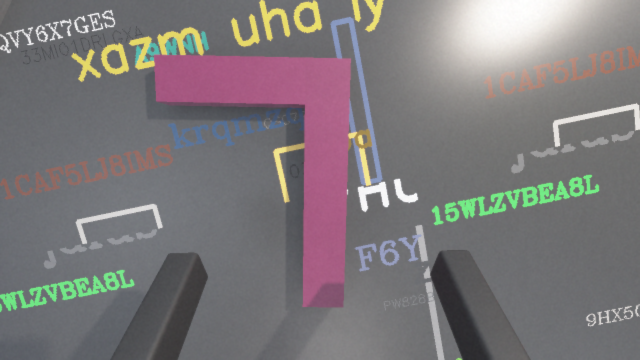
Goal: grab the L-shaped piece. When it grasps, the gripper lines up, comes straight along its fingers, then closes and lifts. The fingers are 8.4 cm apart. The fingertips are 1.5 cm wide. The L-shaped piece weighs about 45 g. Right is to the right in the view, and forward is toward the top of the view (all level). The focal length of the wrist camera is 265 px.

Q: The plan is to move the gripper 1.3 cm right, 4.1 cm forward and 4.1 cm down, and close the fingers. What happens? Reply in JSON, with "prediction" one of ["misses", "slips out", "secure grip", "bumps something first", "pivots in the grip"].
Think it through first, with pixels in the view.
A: Open fingertips: (260, 151) and (428, 149)
Their height above the table: 1.1 cm
Way in: clear.
The fingers overlap it by 0.5 cm from their tips.
Width at the pads: 2.2 cm
Once gripped, the pads press on it head-on.
Weight: about 45 g
Center of mass: (293, 150)
The pads can hold that.
Answer: {"prediction": "secure grip"}

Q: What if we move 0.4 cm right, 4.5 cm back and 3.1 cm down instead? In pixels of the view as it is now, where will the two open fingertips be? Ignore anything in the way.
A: (243, 324) and (410, 322)

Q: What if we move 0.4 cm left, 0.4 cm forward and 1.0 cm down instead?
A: (205, 244) and (413, 242)
